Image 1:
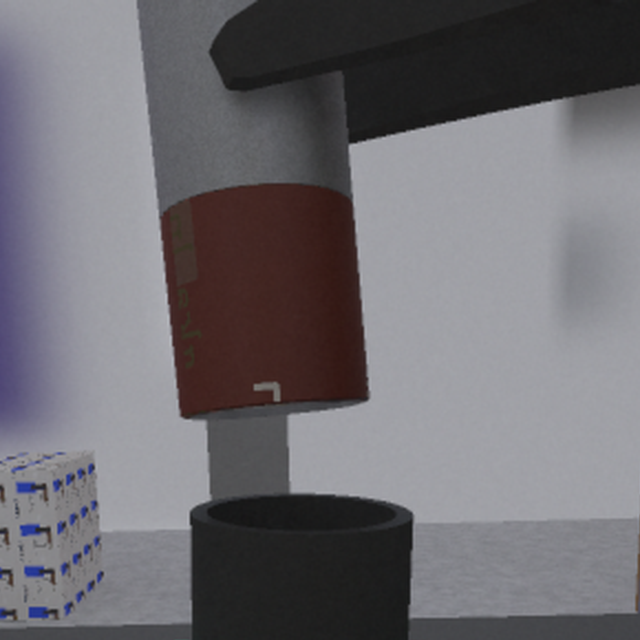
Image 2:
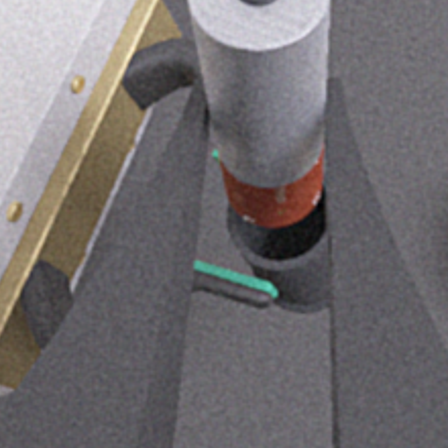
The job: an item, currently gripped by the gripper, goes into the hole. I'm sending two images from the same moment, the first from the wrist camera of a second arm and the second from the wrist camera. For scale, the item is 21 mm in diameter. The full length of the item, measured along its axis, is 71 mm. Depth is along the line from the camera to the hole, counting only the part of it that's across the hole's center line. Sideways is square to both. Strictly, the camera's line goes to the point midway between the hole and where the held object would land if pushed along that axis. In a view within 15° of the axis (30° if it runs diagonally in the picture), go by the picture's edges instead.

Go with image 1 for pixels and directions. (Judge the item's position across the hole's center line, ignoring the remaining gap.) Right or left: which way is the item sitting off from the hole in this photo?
left

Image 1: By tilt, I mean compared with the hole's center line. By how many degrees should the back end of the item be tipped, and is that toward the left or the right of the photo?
6°, toward the right.

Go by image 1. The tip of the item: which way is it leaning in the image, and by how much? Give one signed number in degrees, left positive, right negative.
-6°

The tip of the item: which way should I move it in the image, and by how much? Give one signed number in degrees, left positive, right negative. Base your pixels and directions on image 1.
6°

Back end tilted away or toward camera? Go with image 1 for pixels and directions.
away

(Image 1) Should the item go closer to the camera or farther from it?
Farther
